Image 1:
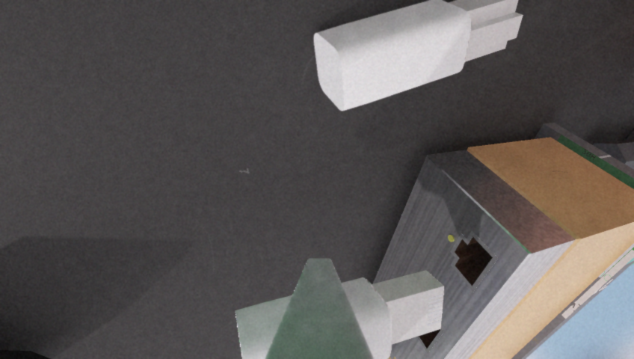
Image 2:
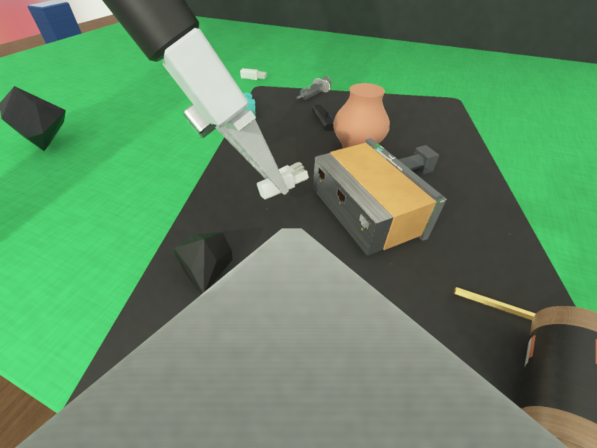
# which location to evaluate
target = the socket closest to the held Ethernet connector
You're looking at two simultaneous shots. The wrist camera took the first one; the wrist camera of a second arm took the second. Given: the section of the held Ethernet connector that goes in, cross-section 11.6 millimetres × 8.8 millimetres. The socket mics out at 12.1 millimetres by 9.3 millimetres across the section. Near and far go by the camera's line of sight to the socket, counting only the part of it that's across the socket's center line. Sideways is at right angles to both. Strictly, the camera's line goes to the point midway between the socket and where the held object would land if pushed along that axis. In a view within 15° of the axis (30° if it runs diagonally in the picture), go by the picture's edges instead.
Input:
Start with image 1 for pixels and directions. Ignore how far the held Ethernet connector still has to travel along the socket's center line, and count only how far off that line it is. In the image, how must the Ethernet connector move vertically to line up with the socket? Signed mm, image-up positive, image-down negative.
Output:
+5.4 mm
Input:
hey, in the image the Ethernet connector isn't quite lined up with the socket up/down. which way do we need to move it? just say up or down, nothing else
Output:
up
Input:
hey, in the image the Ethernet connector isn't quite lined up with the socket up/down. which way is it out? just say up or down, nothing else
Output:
down
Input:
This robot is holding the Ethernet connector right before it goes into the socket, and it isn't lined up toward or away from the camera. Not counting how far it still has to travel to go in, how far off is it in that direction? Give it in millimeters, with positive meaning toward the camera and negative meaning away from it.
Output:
+2.5 mm
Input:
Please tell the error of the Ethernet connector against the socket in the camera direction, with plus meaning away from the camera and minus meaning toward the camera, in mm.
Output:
-2.5 mm
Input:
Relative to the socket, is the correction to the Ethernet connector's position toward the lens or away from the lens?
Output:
Away from the lens
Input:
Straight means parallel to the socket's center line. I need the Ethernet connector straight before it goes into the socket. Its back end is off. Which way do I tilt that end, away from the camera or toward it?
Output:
Toward the camera.
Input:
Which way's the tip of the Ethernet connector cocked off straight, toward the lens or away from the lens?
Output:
Toward
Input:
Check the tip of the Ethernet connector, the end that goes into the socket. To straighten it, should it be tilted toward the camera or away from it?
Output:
Away from it
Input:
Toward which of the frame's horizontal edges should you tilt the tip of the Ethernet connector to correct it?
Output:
Toward the top edge
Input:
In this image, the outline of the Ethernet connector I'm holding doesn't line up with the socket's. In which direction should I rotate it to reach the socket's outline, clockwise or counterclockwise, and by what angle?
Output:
Clockwise, 22°.
